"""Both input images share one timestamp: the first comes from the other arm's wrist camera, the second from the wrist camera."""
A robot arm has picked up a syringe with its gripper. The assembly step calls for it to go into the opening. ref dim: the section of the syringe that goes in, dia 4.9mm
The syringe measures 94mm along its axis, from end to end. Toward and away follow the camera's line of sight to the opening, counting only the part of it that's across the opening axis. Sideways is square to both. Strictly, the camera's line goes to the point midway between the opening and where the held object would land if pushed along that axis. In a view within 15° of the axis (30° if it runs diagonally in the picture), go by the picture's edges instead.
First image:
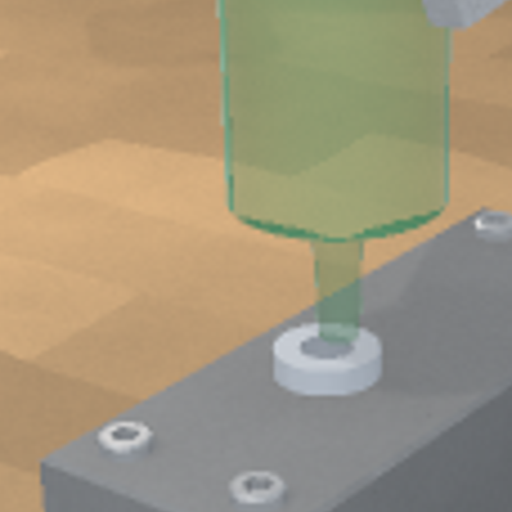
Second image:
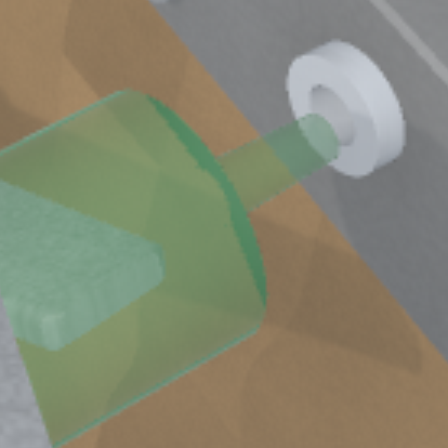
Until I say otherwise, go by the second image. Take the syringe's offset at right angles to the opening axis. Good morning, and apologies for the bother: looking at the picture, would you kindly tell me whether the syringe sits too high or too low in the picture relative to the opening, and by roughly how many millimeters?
Too low, by 1.0 mm
